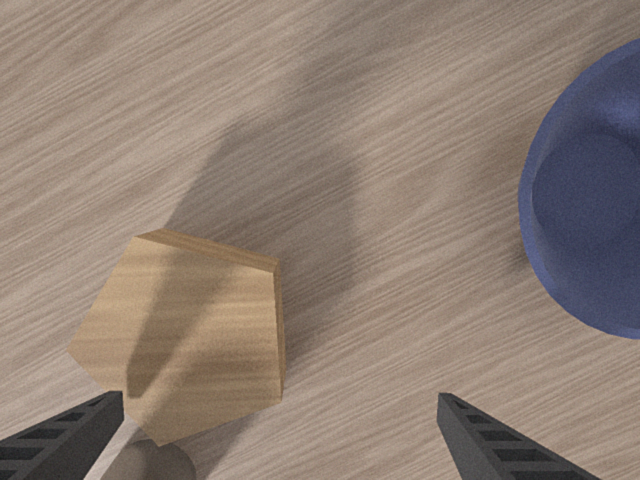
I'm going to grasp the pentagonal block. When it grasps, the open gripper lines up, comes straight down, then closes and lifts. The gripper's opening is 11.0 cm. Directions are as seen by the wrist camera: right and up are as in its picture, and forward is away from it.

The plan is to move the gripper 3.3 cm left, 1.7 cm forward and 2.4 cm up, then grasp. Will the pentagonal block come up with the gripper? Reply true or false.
true

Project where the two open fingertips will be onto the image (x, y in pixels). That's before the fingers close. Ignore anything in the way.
[63, 325] and [340, 328]

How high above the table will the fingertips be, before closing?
0.7 cm

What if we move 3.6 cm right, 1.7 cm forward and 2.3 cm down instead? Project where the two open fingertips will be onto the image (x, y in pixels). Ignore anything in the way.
[237, 443] and [513, 444]
